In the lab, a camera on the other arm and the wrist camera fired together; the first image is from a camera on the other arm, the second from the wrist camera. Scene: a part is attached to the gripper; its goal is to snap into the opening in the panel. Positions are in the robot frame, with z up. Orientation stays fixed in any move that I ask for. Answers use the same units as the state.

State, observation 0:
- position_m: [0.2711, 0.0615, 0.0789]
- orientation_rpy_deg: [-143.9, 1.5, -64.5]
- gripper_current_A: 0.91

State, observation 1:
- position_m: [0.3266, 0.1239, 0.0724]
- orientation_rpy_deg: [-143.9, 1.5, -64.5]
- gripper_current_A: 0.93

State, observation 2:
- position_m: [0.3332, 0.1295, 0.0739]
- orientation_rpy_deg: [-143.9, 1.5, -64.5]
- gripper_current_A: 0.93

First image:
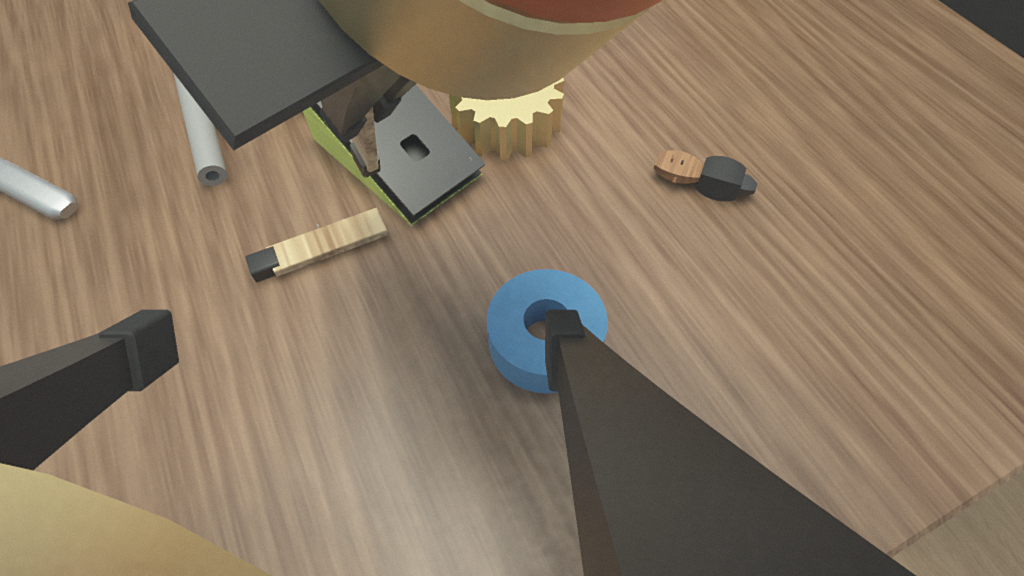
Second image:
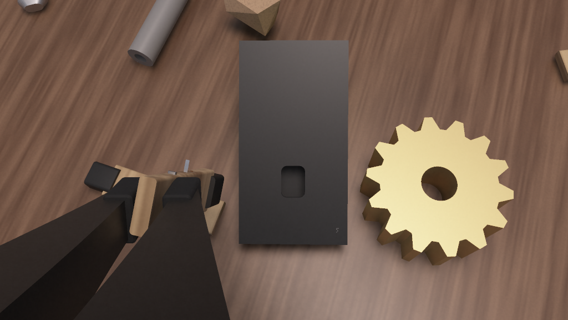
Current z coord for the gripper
0.0739 m

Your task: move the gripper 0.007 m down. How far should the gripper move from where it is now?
[0.0000, 0.0000, -0.0070]

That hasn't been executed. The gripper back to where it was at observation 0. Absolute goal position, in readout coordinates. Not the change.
[0.2711, 0.0615, 0.0789]
